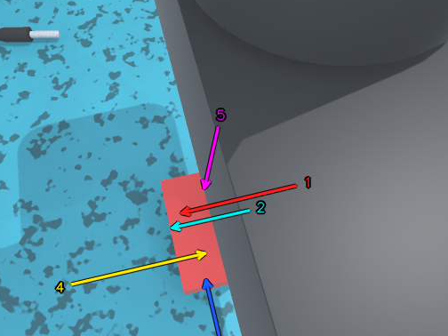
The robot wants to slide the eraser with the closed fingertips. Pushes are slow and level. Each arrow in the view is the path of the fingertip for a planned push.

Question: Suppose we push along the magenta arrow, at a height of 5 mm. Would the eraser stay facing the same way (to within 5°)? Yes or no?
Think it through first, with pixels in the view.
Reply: The push goes from [218, 127] to [204, 188].
In the view, it goes mostly down.
The center of mass is at [194, 231].
The push's line passes through the center of mass.
Pushing down, through the center of mass, slides it with almost no turn.
Answer: Yes
